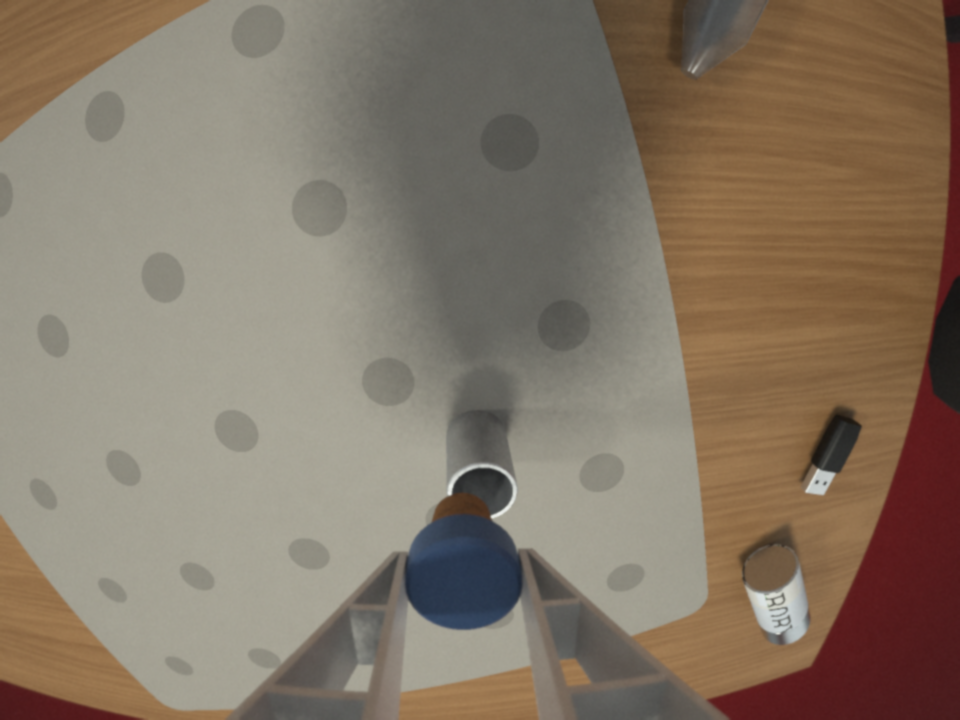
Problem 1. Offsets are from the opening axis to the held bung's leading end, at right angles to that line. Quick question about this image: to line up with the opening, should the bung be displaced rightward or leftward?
It should be displaced rightward.
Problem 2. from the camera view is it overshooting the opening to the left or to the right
to the left
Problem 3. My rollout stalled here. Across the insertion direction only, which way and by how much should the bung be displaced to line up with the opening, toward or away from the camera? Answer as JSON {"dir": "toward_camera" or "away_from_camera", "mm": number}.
{"dir": "away_from_camera", "mm": 7.0}
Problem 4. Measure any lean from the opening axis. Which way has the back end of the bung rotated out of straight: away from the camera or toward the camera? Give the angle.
Toward the camera, 9.8°
